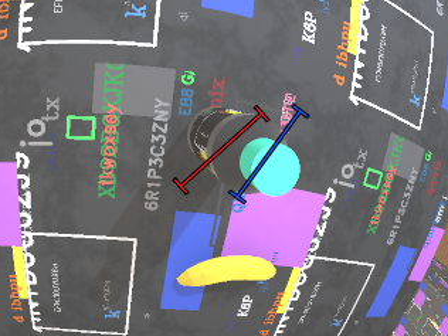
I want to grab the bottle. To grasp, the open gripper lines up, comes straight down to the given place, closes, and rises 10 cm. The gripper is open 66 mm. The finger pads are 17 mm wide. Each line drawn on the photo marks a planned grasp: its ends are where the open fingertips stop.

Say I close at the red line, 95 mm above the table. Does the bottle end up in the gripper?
No.
